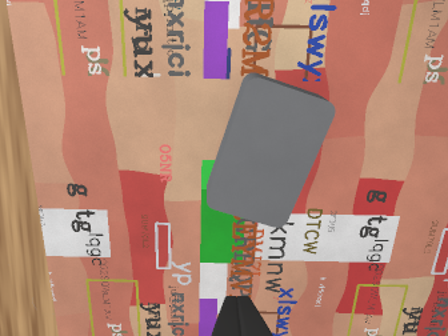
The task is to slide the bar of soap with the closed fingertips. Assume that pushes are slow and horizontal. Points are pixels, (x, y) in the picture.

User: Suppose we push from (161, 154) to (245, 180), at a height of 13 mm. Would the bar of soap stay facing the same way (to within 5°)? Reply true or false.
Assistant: false
